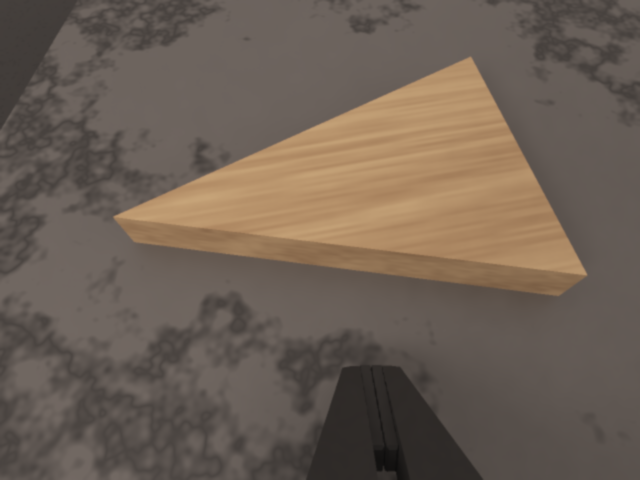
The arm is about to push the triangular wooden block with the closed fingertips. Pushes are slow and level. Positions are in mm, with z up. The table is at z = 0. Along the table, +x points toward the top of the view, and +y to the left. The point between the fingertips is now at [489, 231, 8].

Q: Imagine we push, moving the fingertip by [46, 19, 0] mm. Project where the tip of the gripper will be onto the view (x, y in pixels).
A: [289, 195]

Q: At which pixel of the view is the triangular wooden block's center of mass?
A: [388, 185]

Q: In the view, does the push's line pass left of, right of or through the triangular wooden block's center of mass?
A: Left of it

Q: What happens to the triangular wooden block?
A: It slides, and turns clockwise by about 20° (seen from above).
